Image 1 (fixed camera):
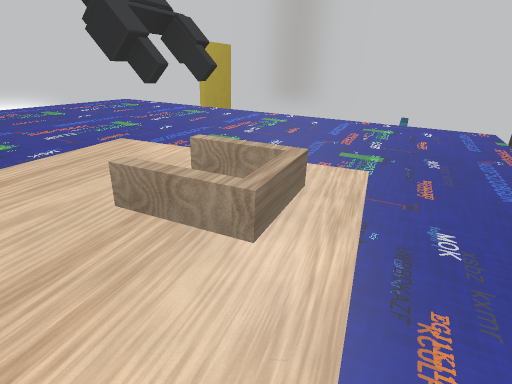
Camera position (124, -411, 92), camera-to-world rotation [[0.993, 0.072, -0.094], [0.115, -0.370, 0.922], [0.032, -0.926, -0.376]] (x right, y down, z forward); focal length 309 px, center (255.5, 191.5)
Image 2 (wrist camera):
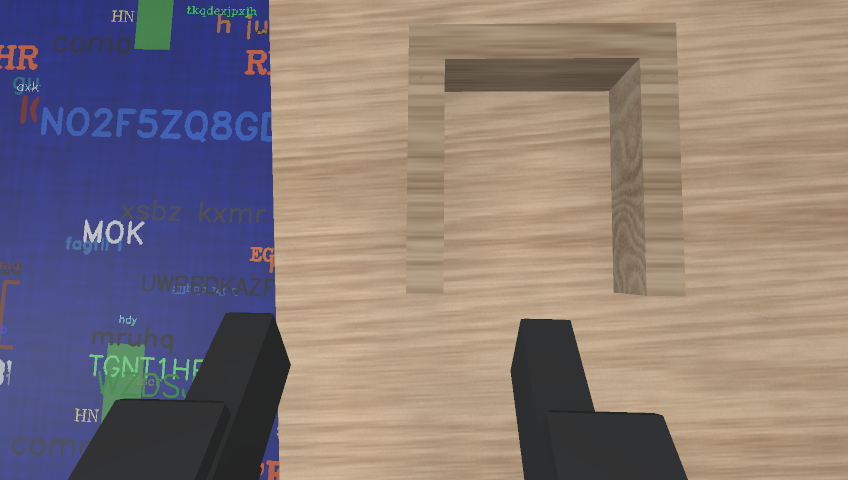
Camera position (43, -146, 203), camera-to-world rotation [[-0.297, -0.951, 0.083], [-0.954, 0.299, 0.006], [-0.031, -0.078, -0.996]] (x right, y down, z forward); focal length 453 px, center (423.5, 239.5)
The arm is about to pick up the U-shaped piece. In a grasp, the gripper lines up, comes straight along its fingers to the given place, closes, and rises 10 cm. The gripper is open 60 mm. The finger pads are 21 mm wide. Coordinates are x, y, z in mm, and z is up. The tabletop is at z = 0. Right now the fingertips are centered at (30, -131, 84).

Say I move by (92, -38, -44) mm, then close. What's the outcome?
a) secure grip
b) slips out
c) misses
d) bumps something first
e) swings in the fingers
c

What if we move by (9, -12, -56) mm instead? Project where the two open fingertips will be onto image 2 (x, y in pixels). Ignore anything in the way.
(357, 285) and (513, 288)

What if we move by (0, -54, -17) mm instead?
(474, 275) and (679, 279)

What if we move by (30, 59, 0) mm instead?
(42, 295) and (263, 300)
